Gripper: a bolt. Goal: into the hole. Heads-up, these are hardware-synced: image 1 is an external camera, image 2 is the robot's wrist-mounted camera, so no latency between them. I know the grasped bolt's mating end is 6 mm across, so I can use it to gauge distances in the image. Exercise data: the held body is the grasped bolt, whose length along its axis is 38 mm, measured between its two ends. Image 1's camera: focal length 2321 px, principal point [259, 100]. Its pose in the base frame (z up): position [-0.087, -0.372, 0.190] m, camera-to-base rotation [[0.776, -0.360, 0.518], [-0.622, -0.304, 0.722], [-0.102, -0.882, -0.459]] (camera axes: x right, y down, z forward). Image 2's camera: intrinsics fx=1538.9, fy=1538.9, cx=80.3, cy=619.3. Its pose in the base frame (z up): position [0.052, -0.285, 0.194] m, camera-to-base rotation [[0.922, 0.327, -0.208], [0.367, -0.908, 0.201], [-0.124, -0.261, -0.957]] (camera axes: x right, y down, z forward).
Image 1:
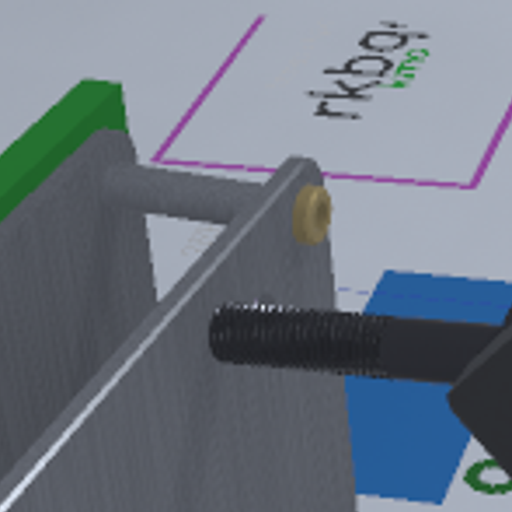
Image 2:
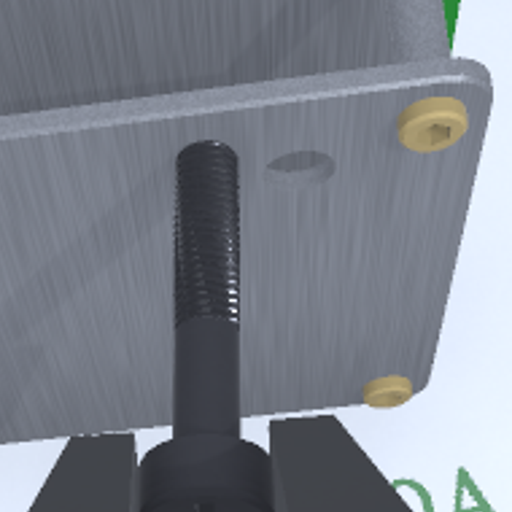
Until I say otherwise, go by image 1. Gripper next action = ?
Tilt the bolt's rear end 4° down in the image and 9° farther from the camera, pivoting on its tip. Shift the bolt 1.2 mm up in the image and 9.8 mm farther from the camera. Then guide it straight in.
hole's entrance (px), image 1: [261, 326]
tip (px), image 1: [224, 332]
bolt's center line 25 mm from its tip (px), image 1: [449, 352]
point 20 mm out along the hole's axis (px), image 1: [445, 359]
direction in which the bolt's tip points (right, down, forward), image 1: [-0.83, -0.02, 0.56]
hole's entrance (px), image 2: [298, 171]
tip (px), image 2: [206, 160]
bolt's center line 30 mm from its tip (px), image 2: [206, 440]
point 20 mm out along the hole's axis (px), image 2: [321, 363]
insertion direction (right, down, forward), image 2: [-0.07, -0.96, 0.27]
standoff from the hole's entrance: 0.6 mm
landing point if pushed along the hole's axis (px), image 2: [206, 154]
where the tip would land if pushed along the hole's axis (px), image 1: [218, 331]
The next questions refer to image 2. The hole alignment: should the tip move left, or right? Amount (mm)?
right, 8.4 mm
